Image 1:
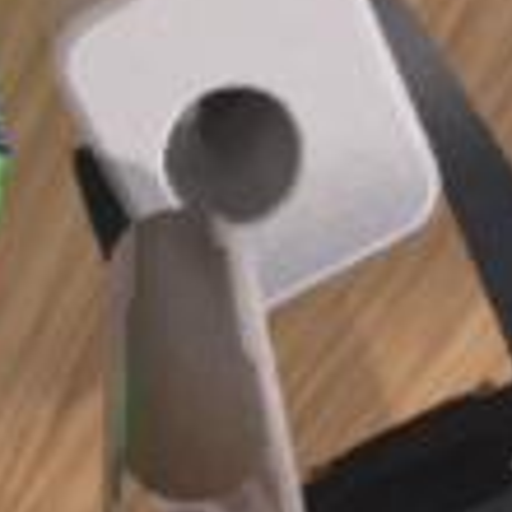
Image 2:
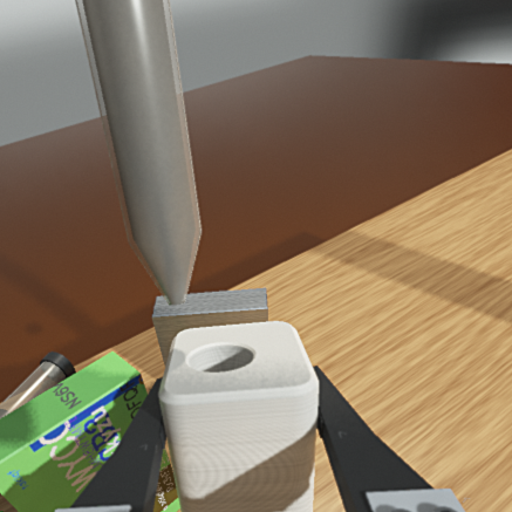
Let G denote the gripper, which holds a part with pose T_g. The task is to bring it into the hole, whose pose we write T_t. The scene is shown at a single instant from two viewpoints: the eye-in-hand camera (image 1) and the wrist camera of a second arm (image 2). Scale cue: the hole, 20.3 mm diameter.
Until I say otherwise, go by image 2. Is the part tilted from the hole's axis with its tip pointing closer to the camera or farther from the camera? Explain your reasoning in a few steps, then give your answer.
Tip at x=176, y=302
50 mm back along its center line: x=137, y=84
If it were straight, that would be at x=144, y=80
The difference has a component of 2.5 px farther from the camera
At about 0.83 px/mm, that's 2.5 / 0.83 = 3.0 mm
Its back end leans asin(3.0 / 50) = 3° that way, so its tip points closer to the camera
So: Closer

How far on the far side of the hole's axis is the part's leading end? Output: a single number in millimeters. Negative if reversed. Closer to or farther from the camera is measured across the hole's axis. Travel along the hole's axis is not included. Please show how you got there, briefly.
Image 2: tip at x=176, y=302, hole at x=220, y=356
Image 1: tip at x=176, y=239, hole at x=232, y=158
Let g be the gap along the axis, d the offset away from image 2's camera, and s the offset to the right in image 2
s ≈ -11.1 mm
In image 2 it looks 16.2 mm out along the axis: 0.91 g + 0.42 d + 0.02 s = 16.2
In image 1 it looks 6.7 mm out along the axis: 0.32 g - 0.93 d - 0.17 s = 6.7
Solving: g = 17.6 mm, d = 0.9 mm
So: 0.9

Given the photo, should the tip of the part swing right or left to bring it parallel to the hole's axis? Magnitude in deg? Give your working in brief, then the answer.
Tip at x=176, y=302
50 mm back along its center line: x=137, y=84
If it were straight, that would be at x=144, y=80
The difference has a component of 8.2 px left
At about 4.47 px/mm, that's 8.2 / 4.47 = 1.8 mm
Its back end leans asin(1.8 / 50) = 2° that way, so its tip points right
So: 2° left

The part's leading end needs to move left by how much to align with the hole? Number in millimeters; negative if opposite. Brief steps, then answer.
Tip at x=176, y=302, hole at x=220, y=356
Gap along the axis ≈ 17.7 mm
Pushed straight in, it lands at x=184, y=359
Its miss has a component of 35.9 px left
Scale that way ≈ 3.25 px/mm
Offset = 35.9 / 3.25 = 11.0 mm
So: -11.0
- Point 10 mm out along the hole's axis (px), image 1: x=240, y=180
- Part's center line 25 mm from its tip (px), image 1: x=182, y=301
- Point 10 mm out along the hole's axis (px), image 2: x=217, y=325
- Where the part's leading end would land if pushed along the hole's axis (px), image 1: x=165, y=197

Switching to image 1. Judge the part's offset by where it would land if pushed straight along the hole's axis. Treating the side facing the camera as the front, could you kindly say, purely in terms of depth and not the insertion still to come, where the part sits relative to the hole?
Behind it

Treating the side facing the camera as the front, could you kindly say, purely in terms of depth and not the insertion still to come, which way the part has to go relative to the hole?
Toward the front
